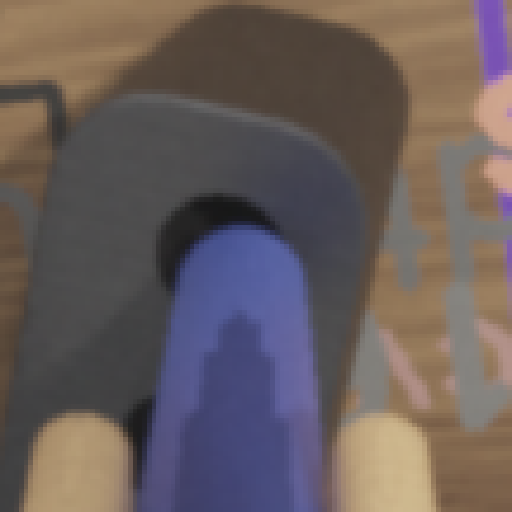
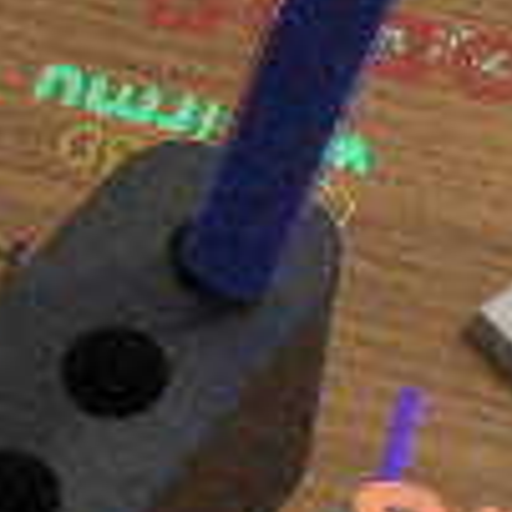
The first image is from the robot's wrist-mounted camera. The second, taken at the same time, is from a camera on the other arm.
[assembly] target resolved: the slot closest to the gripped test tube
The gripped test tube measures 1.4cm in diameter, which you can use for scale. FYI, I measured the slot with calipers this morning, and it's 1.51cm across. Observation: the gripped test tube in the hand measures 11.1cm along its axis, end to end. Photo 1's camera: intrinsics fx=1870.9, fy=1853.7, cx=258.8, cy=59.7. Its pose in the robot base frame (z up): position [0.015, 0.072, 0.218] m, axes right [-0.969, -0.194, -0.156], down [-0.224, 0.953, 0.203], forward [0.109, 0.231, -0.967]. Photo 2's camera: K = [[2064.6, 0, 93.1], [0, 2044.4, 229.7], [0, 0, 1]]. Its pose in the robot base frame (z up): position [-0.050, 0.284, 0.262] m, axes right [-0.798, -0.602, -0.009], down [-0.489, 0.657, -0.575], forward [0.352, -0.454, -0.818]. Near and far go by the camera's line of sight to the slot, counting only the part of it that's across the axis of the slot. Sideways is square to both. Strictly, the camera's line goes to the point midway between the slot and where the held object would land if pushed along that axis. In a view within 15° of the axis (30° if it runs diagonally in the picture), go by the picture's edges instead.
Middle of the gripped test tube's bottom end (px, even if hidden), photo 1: (241, 287)
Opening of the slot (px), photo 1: (221, 257)
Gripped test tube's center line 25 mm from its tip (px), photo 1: (239, 348)
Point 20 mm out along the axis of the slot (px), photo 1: (186, 316)
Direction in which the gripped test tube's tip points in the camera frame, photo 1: [0.00, -0.12, 0.99]
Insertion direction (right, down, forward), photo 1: [0.16, -0.20, 0.97]
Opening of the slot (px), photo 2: (217, 255)
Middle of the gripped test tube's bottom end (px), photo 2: (231, 260)
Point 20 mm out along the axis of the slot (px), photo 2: (223, 172)
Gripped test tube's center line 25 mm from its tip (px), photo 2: (274, 153)
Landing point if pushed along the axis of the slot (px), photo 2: (230, 274)
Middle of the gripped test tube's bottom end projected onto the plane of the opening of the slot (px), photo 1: (246, 277)

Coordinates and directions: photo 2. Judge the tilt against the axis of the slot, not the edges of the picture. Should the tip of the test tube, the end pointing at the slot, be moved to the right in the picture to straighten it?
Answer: Yes

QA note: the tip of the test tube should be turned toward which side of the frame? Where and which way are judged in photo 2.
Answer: Right

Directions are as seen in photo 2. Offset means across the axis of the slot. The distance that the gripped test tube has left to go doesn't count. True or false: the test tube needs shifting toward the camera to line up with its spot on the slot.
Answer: False

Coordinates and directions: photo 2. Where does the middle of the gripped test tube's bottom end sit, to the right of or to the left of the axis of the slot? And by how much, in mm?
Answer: 2.0 mm right

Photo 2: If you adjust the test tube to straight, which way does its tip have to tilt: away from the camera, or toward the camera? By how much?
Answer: Away from the camera, 1.8 degrees

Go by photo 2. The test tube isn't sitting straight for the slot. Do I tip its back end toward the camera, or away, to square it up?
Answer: Toward
